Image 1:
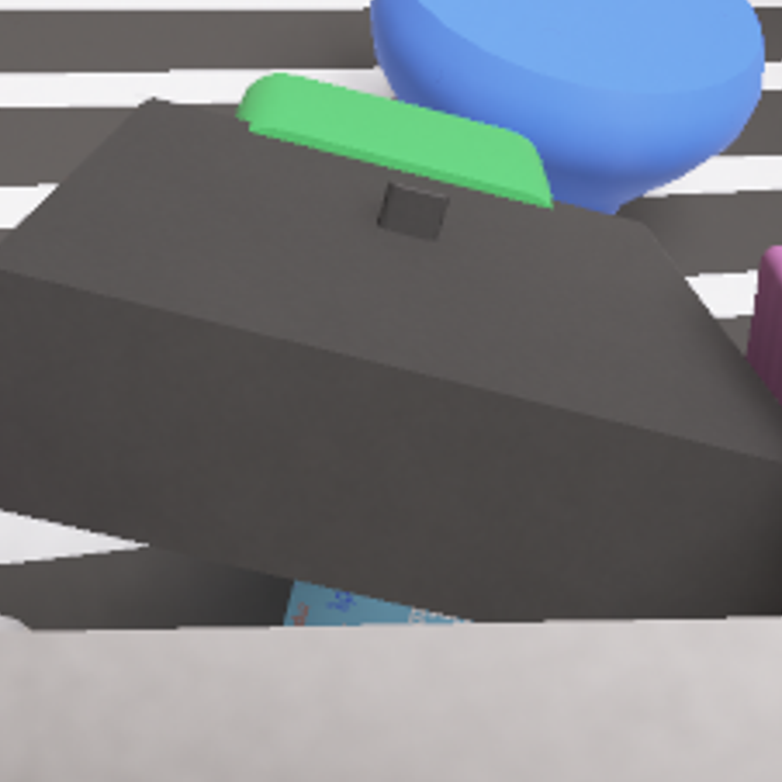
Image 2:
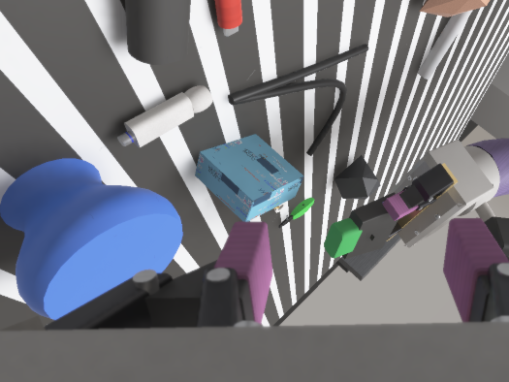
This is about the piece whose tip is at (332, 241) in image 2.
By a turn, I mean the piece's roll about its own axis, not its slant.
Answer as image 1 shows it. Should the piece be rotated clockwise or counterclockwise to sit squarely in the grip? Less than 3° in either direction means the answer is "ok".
counterclockwise
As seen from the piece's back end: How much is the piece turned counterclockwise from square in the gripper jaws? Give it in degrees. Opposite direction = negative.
-15
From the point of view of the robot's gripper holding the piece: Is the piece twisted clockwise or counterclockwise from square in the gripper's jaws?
clockwise
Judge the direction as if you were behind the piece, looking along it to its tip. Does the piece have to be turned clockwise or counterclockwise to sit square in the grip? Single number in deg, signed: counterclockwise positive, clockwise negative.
15
